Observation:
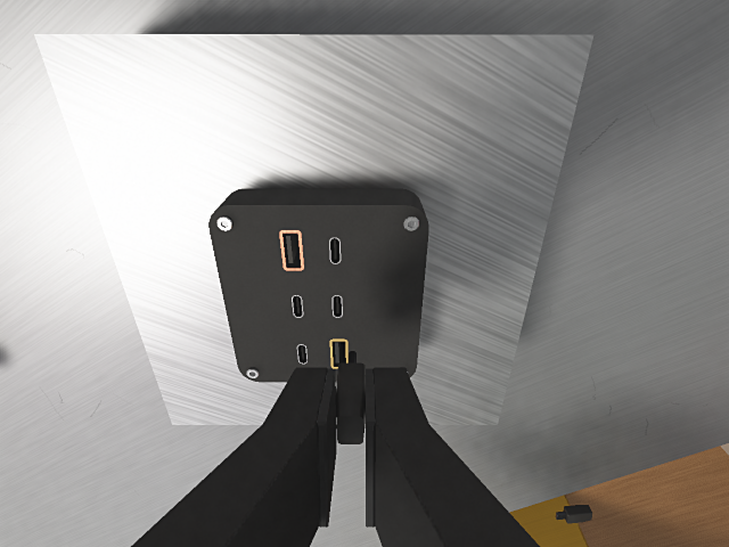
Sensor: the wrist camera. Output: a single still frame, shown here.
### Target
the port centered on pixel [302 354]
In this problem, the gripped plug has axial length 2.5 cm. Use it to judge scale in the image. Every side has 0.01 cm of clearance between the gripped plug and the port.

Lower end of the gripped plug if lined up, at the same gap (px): [294, 393]

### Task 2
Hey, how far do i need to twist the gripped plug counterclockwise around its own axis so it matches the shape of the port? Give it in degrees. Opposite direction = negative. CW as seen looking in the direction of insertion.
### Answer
0.0
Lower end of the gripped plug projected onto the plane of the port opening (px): [354, 323]

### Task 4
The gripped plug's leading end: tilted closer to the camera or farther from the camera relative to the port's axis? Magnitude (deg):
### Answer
0.0 degrees

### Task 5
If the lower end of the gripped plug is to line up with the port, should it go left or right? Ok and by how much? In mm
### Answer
Left, 17 mm

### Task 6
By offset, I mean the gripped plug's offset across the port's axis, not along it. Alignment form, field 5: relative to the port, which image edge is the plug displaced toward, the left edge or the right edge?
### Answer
Right edge
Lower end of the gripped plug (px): [352, 360]
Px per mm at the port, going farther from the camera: 2.1

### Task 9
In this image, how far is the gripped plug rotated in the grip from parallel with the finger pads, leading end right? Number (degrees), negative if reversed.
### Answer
0.0

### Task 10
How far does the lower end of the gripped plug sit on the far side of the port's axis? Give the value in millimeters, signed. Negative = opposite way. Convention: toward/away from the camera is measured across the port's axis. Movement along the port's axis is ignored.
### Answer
-17

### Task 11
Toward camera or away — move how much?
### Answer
17 mm away from the camera.
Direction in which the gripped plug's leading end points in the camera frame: [0.00, -0.50, 0.87]
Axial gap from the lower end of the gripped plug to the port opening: 19 mm
